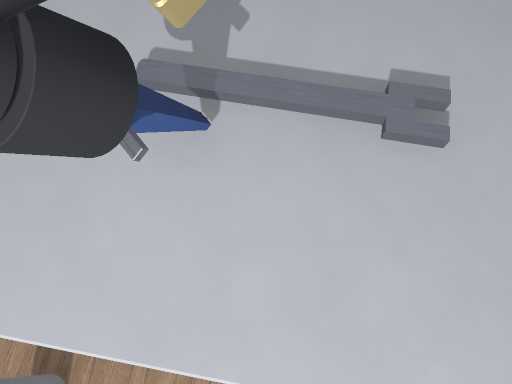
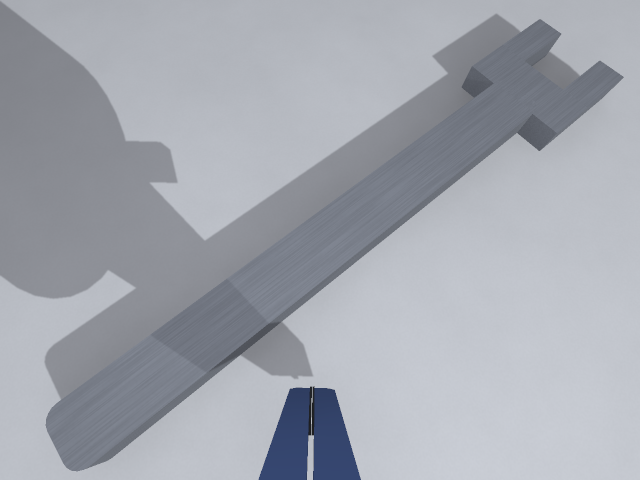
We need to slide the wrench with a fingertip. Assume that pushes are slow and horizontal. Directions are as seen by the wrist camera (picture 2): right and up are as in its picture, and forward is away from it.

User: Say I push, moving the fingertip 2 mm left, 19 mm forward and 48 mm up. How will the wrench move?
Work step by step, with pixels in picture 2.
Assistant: The push goes from (312, 395) to (308, 247).
In picture 2, it goes mostly up.
The center of mass is at (397, 191).
The push's line passes left of the center of mass.
Pushing up, left of the center of mass, turns it clockwise.
Answer: It slides, and turns clockwise by about 10° (seen from above).

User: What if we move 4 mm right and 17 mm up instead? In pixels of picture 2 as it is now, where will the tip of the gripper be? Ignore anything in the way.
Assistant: (325, 344)
